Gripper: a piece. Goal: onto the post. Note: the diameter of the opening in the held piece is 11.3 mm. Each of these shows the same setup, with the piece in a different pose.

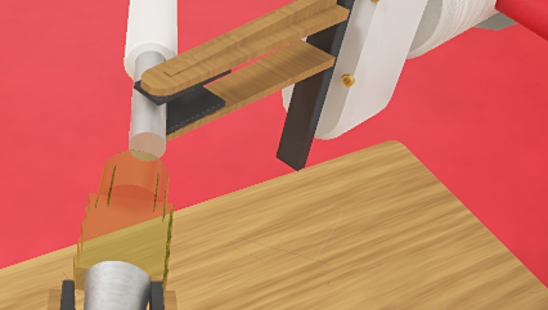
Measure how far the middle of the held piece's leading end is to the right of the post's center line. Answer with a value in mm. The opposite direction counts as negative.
-2.6

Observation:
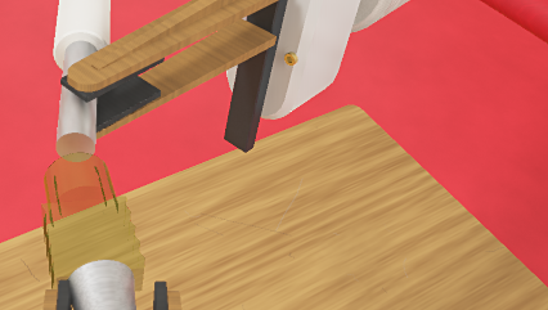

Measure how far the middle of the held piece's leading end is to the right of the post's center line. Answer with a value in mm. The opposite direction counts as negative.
0.7

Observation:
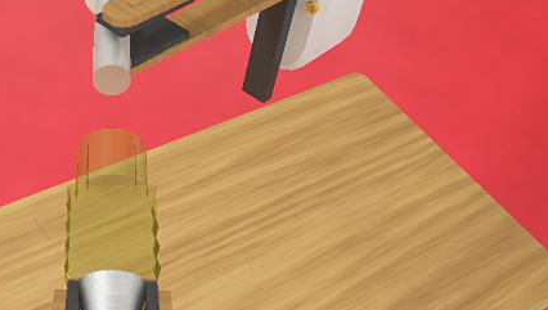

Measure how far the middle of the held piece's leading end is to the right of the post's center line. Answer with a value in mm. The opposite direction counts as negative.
0.0

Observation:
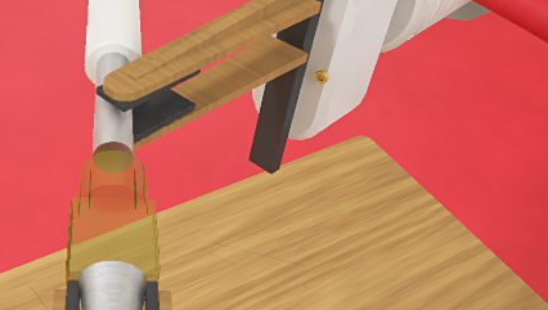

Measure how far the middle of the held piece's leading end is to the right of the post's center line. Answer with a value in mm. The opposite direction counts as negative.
0.0

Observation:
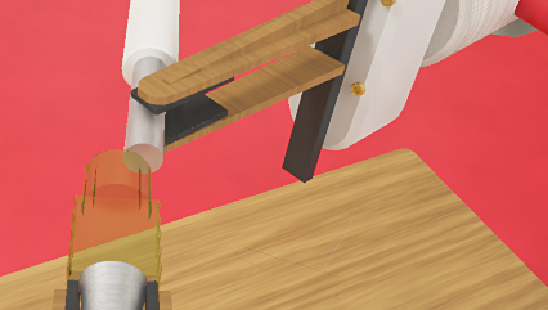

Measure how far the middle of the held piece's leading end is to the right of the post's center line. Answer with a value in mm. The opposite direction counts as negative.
-5.9

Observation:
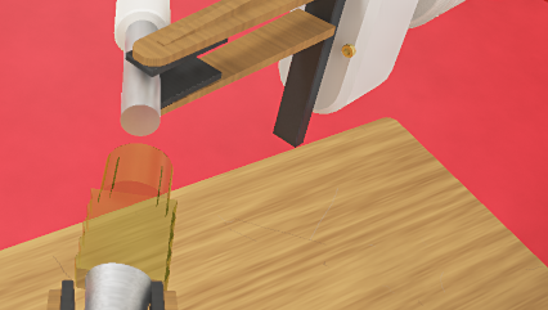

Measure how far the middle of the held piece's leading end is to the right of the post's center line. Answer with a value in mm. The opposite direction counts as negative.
0.1

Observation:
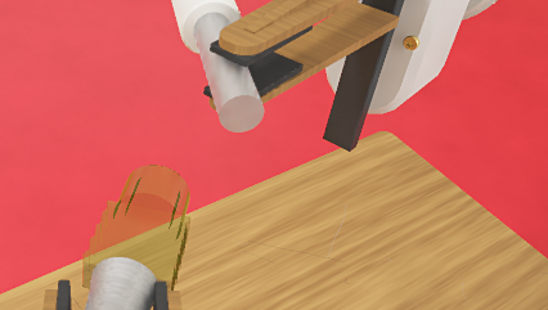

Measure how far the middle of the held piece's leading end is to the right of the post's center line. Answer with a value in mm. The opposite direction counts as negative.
-23.7

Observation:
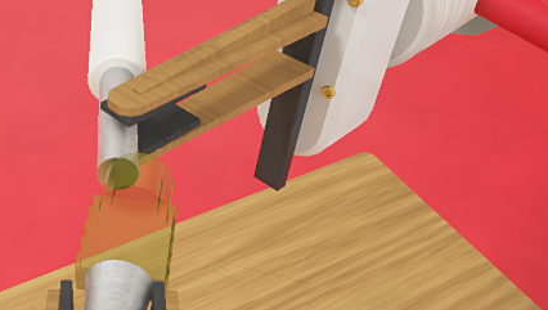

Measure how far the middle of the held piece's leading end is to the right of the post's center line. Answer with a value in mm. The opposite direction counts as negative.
5.5
